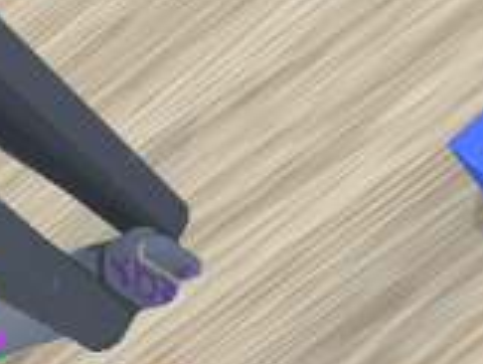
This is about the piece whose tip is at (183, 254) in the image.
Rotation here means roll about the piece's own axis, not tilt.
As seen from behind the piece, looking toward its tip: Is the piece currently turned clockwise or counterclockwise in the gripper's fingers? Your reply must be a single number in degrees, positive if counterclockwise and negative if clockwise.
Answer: -17
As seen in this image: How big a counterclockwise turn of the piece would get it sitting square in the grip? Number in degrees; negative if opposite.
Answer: -17
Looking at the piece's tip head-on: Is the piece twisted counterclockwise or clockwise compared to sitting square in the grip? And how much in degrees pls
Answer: 17 deg counterclockwise
